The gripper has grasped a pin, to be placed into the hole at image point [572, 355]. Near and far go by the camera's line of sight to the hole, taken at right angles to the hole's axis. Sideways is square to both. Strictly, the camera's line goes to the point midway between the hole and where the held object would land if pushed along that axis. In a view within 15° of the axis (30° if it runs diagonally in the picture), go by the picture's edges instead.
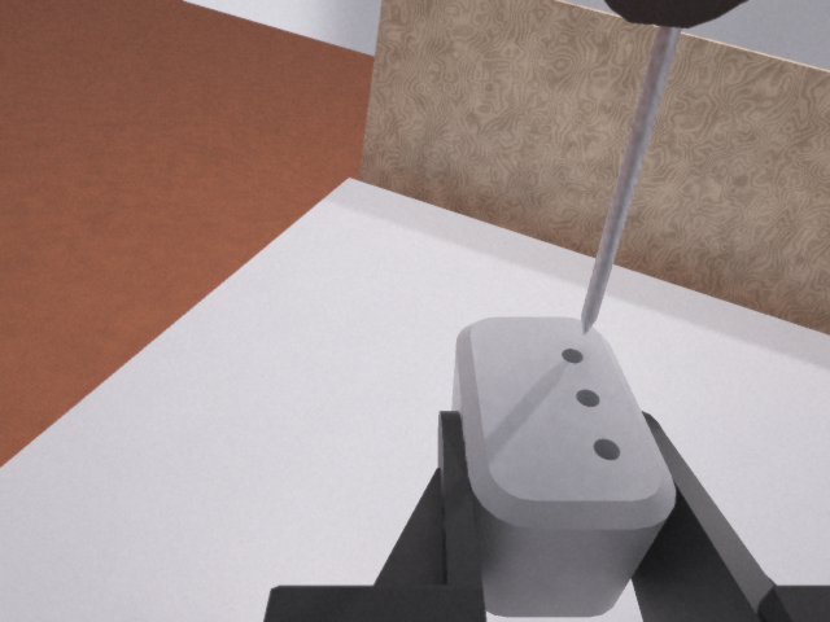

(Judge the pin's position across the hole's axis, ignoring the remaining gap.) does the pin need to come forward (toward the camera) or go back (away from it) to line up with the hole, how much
forward, 3 mm
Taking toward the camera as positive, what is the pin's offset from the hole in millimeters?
-3 mm
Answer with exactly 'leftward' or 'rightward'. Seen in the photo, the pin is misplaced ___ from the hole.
rightward
